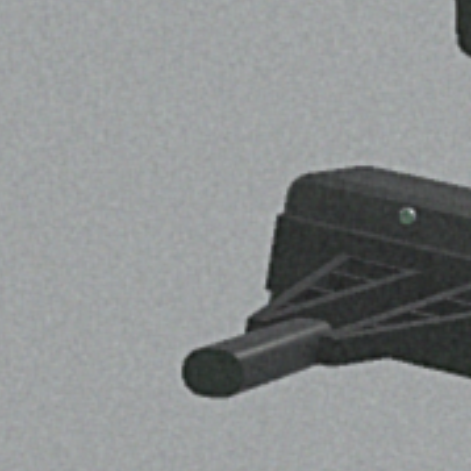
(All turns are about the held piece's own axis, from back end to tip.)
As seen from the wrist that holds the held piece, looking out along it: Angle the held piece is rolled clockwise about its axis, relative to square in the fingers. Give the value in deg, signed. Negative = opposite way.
+7
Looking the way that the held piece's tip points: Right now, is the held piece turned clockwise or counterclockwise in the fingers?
clockwise
